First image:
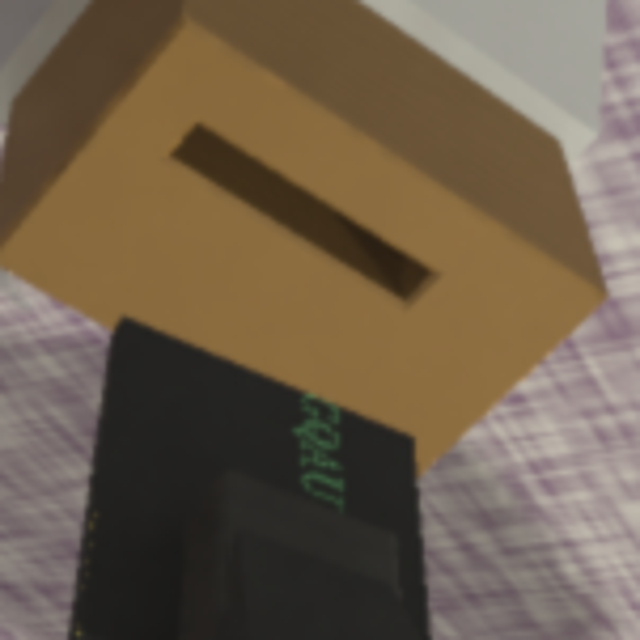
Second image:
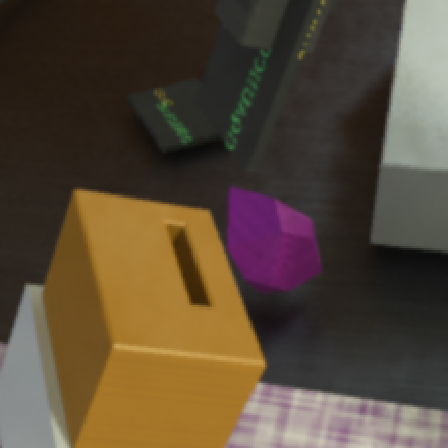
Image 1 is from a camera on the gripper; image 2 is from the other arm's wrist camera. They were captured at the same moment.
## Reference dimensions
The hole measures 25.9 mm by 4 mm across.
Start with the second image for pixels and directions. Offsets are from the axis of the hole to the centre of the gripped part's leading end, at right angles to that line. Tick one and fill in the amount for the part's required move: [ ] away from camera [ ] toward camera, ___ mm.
Toward camera, 4.1 mm
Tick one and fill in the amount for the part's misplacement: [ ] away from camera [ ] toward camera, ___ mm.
Away from camera, 4.1 mm
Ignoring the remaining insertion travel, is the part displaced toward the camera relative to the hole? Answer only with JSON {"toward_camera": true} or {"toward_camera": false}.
{"toward_camera": false}
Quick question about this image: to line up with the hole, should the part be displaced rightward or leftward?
It should be displaced rightward.
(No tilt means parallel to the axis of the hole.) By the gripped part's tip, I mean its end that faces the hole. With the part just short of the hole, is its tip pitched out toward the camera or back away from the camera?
Out toward the camera
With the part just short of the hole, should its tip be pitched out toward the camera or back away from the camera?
Back away from the camera
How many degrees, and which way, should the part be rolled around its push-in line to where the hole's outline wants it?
10° clockwise.
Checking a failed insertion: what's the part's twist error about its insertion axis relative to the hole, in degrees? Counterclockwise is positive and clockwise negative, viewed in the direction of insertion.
10°
